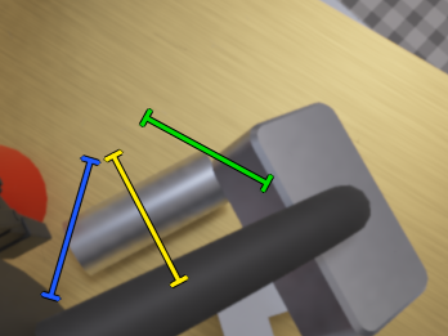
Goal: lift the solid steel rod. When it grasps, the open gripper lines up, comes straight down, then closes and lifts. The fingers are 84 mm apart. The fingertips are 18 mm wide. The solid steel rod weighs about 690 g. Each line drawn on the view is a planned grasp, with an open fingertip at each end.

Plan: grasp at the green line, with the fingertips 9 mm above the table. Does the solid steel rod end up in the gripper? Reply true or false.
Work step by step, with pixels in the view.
Open fingertips: (146, 117) and (266, 183)
Way in: clear.
The fingers overlap it by 25 mm from their tips.
They only catch its edge, so the first finger pushes it aside.
Answer: false
